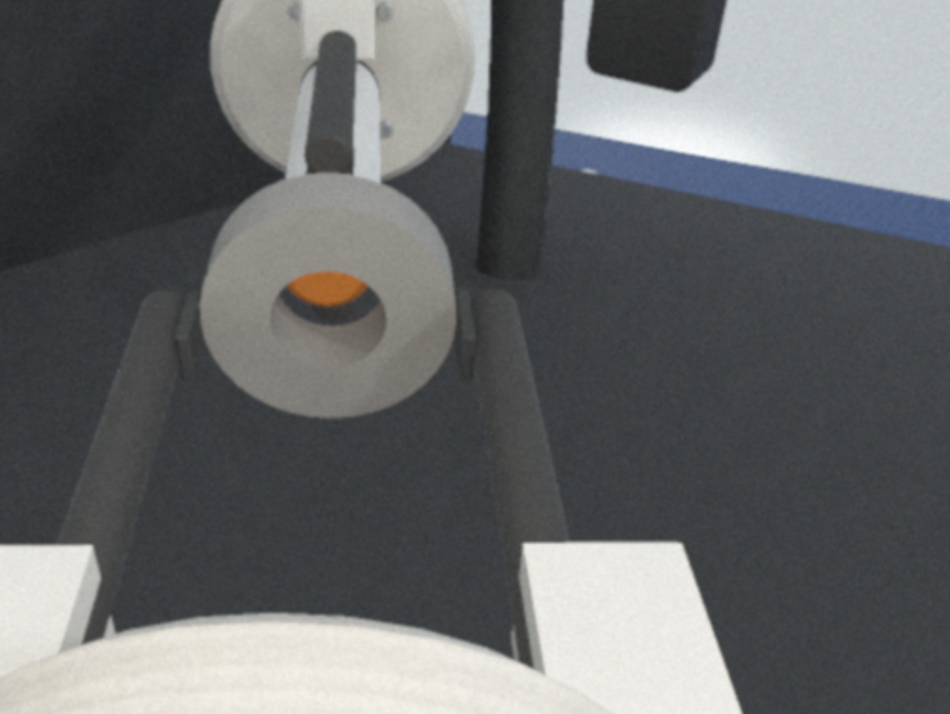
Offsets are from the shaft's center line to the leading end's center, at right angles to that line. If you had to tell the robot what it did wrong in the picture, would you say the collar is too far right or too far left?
I'd say it's too far right.
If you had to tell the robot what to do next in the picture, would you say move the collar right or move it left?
I'd say move it left.
